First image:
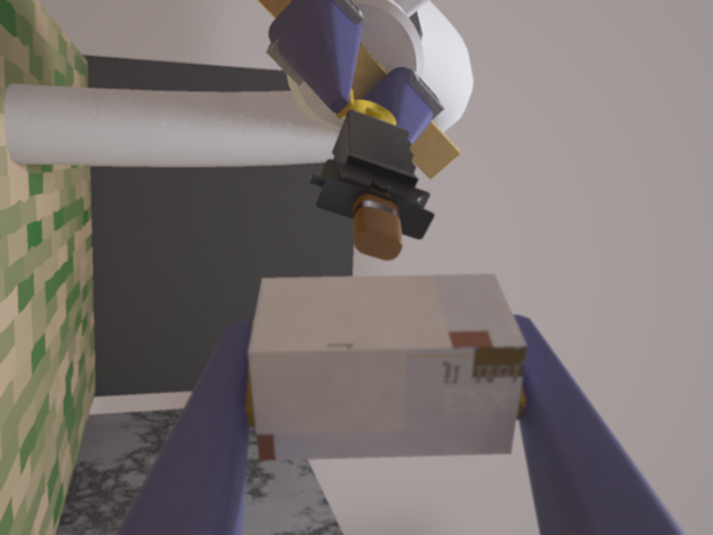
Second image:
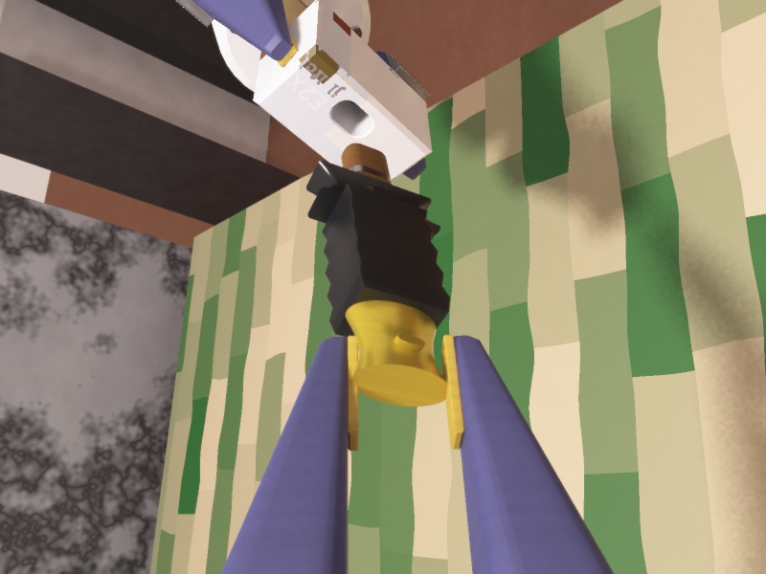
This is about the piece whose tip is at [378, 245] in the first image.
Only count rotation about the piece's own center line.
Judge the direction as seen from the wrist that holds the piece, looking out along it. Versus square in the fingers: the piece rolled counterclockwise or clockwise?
Clockwise

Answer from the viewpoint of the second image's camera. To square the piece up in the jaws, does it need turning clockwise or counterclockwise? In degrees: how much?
Counterclockwise, 25°

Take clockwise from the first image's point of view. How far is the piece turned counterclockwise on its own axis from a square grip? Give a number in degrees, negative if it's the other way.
+25

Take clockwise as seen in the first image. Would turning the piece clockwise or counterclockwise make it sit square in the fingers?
Clockwise
